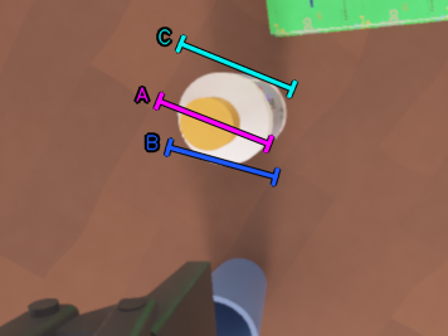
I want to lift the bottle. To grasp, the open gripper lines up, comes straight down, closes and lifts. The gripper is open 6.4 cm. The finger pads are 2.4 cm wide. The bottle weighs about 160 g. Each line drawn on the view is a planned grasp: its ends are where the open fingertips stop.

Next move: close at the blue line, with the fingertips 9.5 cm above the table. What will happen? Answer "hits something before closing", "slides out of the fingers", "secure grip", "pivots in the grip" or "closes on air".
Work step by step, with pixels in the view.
Open fingertips: [168, 147] and [275, 176]
Way in: clear.
The fingers overlap it by 2.6 cm from their tips.
They meet a corner or a slope.
That's too steep for friction to hold.
Answer: slides out of the fingers
